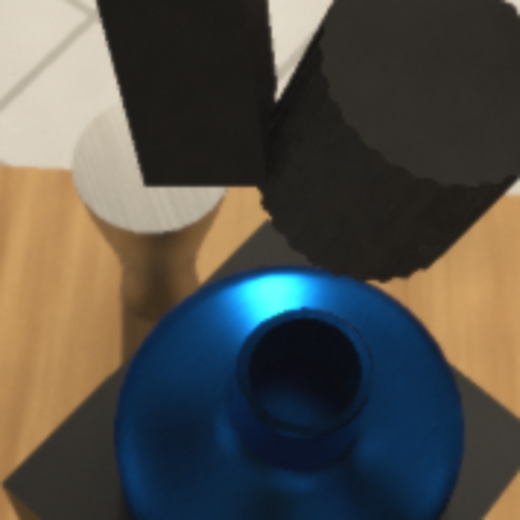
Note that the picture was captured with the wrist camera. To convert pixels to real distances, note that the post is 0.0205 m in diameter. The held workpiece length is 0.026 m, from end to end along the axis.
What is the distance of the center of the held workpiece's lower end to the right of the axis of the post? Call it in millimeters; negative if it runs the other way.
1.5
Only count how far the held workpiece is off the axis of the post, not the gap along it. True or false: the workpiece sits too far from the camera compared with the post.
True
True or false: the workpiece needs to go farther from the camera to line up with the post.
False
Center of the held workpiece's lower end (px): (362, 179)
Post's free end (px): (305, 370)
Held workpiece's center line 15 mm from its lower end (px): (405, 121)
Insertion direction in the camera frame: [-0.18, 0.47, 0.86]
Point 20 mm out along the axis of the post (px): (317, 319)
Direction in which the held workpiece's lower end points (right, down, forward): [-0.39, 0.43, 0.81]
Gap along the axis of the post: 43.0 mm
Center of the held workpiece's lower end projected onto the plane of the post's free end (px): (329, 313)
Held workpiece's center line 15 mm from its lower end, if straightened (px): (377, 115)
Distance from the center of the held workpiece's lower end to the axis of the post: 9.8 mm
